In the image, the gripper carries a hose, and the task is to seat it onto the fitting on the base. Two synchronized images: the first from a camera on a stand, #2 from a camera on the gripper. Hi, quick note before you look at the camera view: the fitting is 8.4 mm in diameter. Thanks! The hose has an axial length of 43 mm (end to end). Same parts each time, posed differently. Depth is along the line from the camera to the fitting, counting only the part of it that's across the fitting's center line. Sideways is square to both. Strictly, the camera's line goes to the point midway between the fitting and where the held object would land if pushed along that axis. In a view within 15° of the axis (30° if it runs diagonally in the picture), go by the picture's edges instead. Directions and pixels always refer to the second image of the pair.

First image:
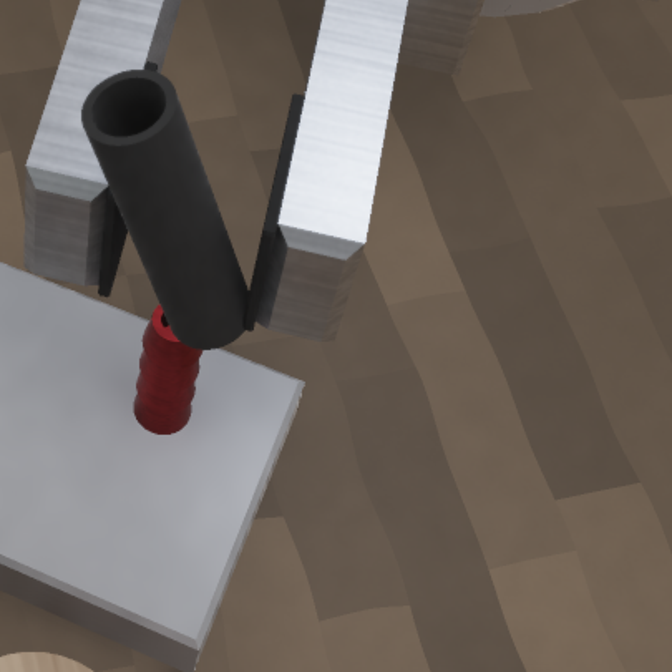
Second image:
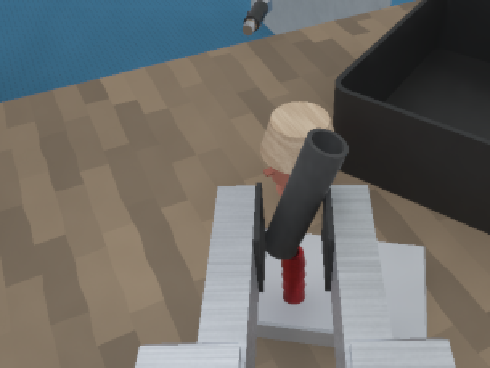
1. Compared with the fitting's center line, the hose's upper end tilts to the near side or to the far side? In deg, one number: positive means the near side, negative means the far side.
0
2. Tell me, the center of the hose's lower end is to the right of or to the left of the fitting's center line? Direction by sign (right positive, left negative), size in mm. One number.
-4.4
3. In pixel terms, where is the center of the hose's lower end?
(279, 246)

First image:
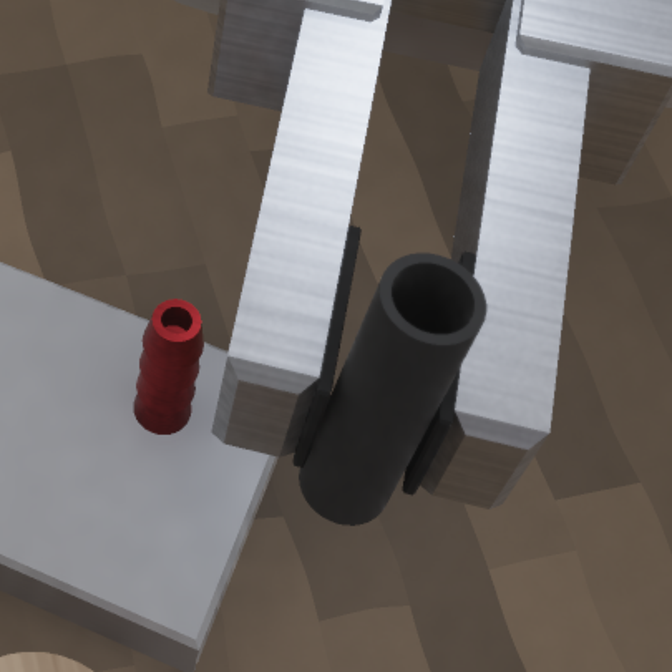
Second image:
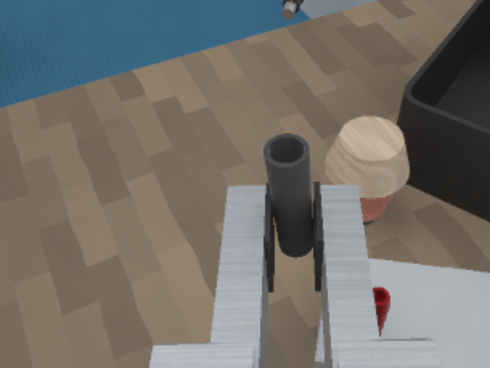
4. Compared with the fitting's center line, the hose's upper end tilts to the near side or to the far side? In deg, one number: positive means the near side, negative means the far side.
3
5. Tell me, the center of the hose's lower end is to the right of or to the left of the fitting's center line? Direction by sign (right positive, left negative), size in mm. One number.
-27.7
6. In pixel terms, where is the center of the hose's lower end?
(296, 243)

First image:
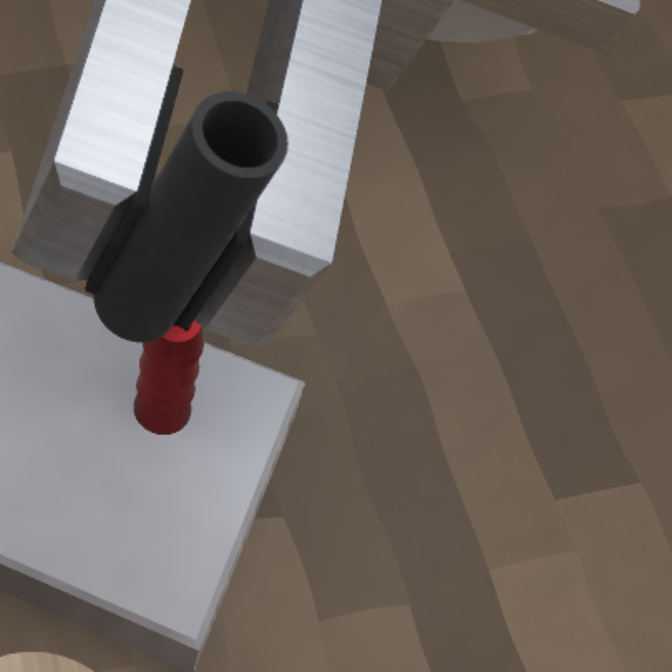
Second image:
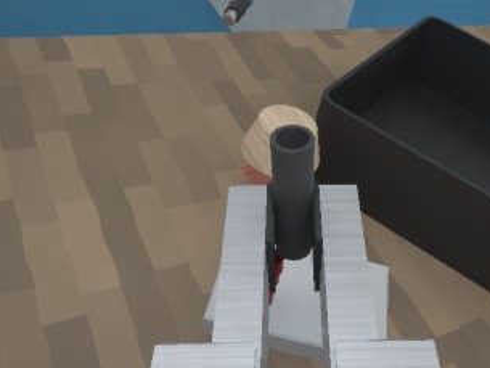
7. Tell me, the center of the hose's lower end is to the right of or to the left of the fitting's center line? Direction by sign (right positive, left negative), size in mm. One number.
5.2
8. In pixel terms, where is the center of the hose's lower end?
(293, 247)

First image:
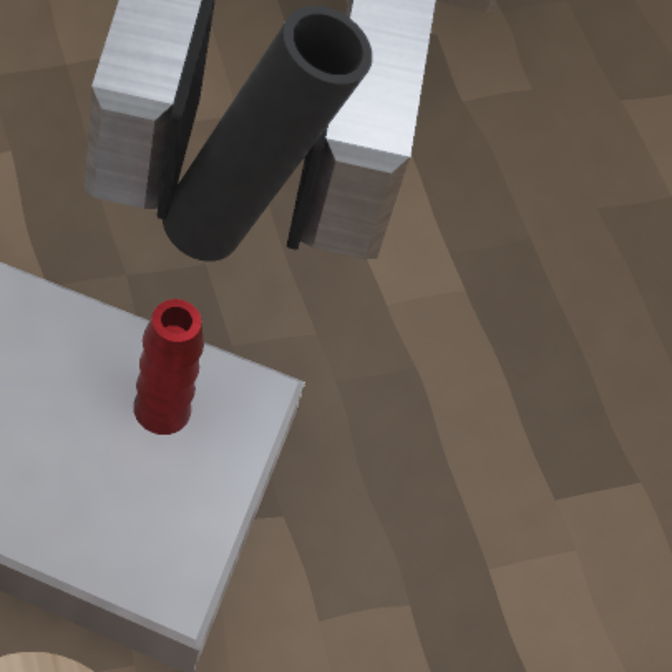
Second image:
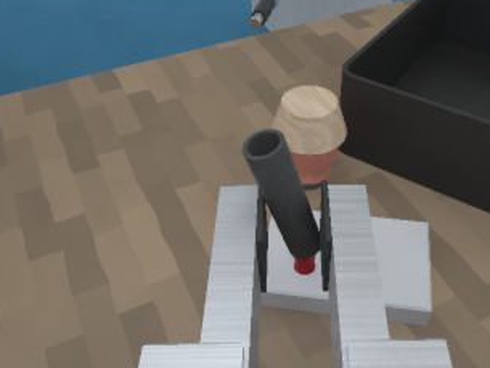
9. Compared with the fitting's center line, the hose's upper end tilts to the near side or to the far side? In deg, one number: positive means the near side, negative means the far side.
2
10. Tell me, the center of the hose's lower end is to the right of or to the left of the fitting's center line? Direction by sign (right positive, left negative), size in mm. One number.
0.3
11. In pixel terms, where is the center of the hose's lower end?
(305, 245)

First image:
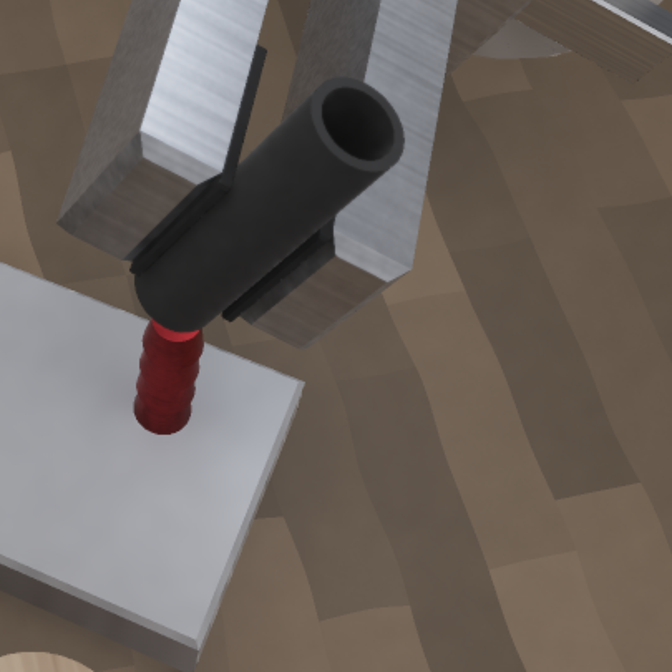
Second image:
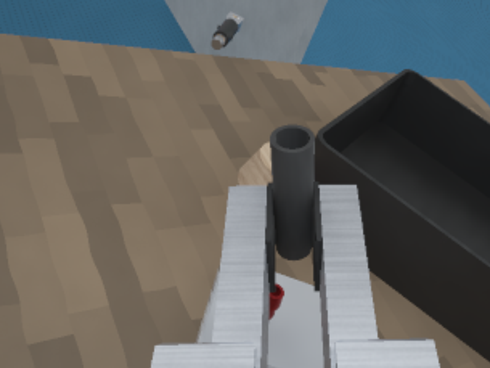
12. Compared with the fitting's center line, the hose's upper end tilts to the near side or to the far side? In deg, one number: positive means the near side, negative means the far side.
11
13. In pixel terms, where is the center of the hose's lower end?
(293, 247)

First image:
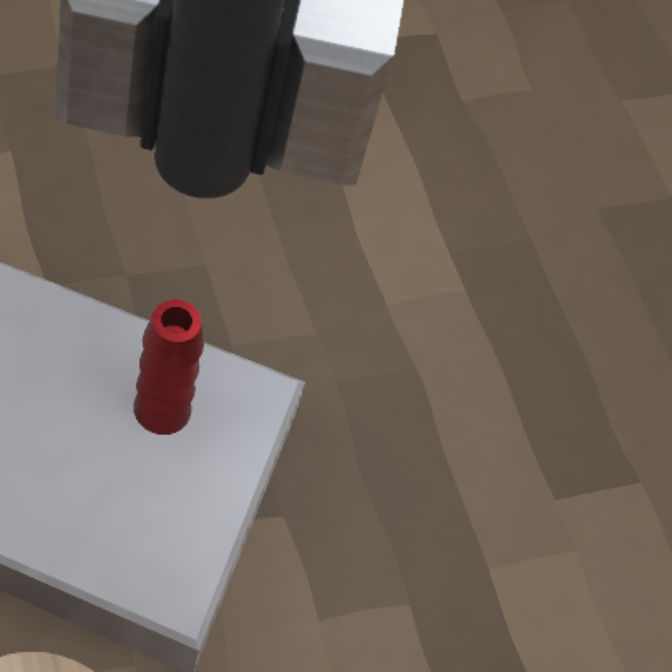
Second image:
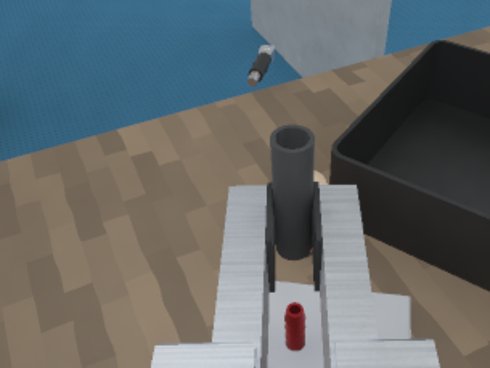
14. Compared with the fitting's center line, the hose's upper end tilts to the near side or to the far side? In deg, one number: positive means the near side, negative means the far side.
0
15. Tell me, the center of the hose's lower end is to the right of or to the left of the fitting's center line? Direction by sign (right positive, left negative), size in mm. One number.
0.0
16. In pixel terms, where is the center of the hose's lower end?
(293, 247)
